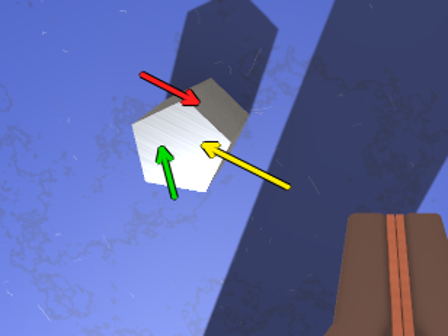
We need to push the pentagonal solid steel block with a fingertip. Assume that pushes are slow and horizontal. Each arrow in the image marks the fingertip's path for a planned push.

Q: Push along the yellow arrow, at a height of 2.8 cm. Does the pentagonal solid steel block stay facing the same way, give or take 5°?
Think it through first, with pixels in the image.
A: The push goes from [288, 187] to [204, 145].
In the image, it goes mostly left.
The center of mass is at [193, 133]. Projected to the push's height, it's at [189, 138].
The push's line passes through the center of mass.
Pushing left, through the center of mass, slides it with almost no turn.
Answer: Yes
